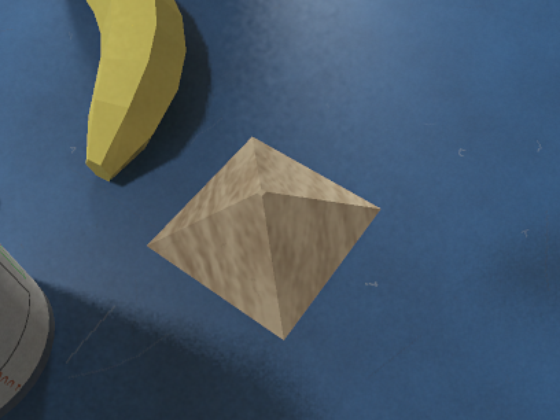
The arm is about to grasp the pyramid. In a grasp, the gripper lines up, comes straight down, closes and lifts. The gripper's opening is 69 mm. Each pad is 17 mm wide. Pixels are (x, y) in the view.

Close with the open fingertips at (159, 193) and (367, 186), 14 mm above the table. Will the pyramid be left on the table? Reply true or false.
true
